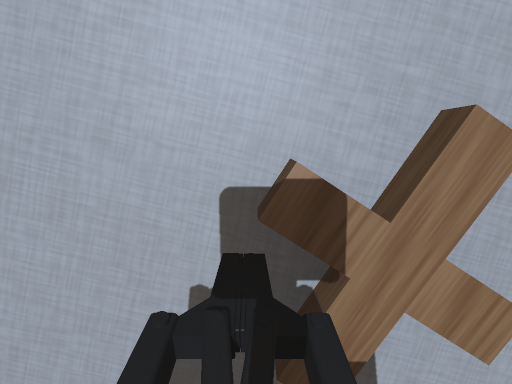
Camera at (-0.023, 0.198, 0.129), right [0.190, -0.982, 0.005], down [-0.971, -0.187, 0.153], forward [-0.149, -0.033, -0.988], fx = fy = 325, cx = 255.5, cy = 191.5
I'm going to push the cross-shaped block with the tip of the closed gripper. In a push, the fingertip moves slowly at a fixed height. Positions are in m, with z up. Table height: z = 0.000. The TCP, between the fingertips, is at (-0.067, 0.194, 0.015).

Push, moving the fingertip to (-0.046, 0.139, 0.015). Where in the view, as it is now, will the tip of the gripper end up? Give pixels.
(403, 236)

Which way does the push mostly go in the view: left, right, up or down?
right

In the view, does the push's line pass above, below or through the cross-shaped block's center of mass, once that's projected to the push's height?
Above it

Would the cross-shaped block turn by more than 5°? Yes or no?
Yes
